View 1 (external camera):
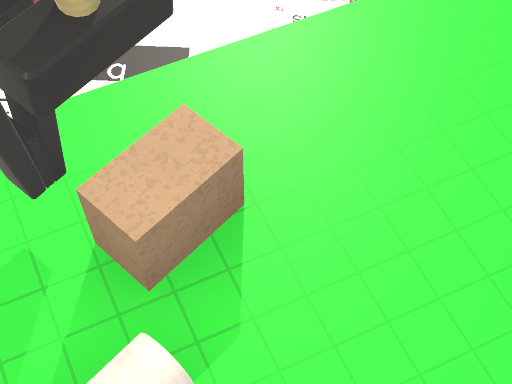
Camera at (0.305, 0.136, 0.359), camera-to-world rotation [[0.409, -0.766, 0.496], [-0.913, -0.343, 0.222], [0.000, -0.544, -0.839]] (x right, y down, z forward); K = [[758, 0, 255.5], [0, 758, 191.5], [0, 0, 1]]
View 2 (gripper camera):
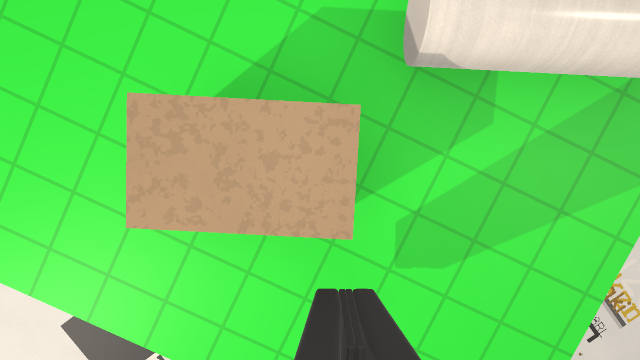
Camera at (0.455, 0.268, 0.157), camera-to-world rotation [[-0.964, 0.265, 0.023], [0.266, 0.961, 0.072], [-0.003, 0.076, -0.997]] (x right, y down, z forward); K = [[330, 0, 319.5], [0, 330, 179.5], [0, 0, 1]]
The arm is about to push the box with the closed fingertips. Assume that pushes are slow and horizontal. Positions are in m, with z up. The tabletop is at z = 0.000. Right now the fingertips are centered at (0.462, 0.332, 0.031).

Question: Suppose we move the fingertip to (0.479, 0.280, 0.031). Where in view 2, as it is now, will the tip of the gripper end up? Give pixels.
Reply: (267, 200)

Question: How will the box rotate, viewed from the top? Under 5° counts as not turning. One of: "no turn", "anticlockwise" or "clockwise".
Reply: no turn

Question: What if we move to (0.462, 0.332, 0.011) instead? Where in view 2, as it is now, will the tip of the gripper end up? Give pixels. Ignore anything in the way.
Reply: (341, 294)

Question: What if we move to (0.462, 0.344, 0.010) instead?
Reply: (348, 317)
